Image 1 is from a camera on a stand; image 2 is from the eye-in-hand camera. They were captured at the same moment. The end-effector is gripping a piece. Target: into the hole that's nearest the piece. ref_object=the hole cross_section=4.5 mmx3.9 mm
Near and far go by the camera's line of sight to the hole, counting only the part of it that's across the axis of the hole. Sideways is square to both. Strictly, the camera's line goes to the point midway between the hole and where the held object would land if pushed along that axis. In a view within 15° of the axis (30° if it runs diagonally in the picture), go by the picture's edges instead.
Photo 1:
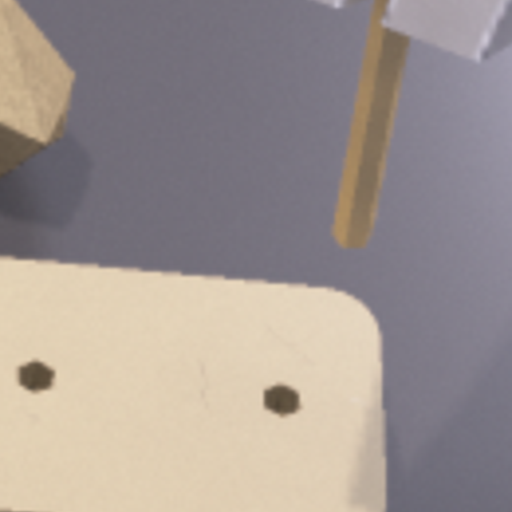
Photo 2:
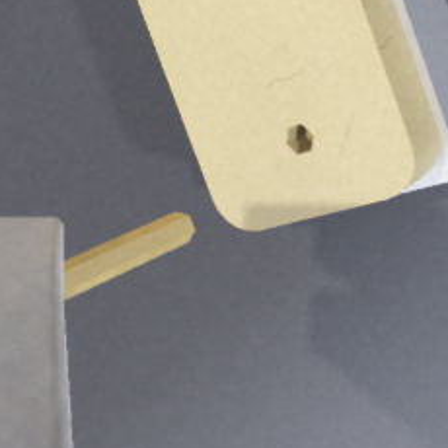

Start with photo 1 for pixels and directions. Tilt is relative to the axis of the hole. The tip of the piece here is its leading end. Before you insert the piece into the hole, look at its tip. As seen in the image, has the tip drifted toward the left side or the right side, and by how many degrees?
The right side, 4 degrees
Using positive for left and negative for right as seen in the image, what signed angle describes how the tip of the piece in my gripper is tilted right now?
-4°
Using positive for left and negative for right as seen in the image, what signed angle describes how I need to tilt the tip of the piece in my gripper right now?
4°
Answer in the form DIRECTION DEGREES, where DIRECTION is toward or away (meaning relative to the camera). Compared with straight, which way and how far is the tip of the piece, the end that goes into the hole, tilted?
away 2
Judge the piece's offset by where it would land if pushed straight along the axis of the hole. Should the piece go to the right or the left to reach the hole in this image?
The left
